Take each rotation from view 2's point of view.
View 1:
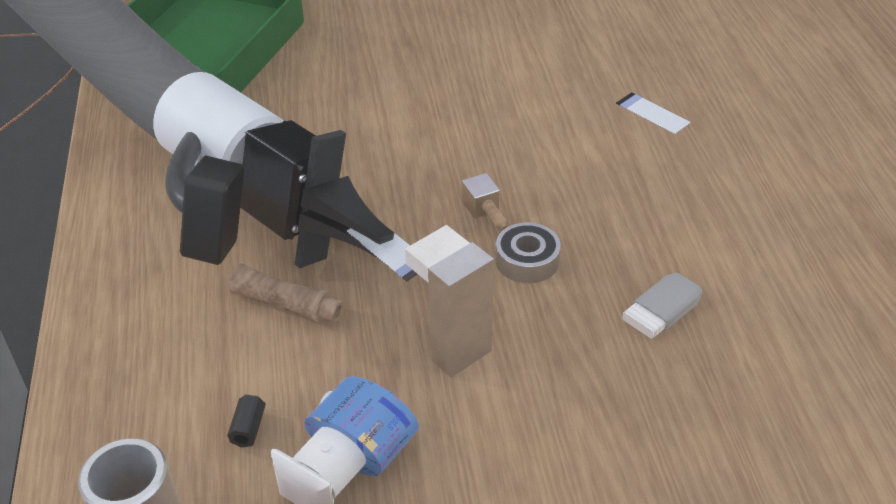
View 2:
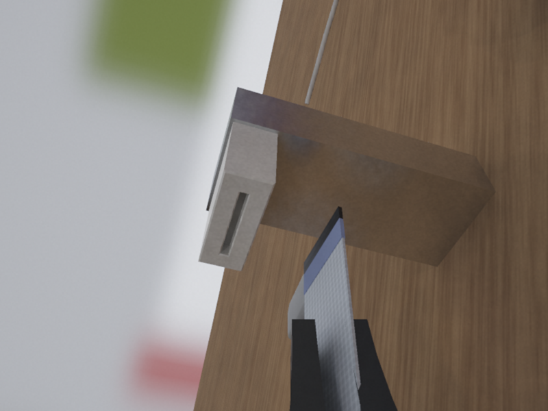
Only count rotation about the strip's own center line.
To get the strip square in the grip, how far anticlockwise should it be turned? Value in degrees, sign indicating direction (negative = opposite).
21
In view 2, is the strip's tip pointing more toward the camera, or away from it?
away
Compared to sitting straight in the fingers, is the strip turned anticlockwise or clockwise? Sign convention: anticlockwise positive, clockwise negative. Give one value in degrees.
-21
